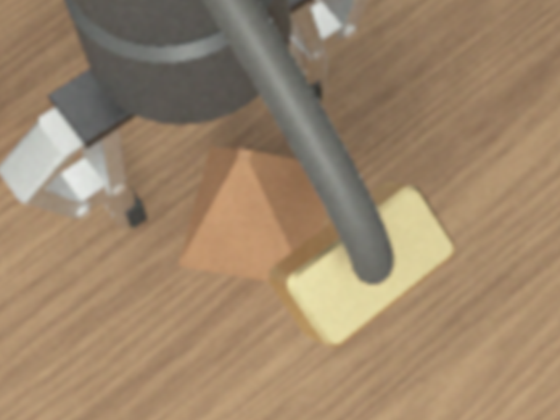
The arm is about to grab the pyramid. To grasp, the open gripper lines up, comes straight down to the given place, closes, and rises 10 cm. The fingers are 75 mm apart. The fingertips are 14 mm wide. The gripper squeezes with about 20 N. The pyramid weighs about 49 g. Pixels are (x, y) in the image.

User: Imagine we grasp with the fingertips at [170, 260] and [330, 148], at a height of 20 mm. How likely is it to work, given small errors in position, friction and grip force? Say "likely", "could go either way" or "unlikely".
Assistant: could go either way
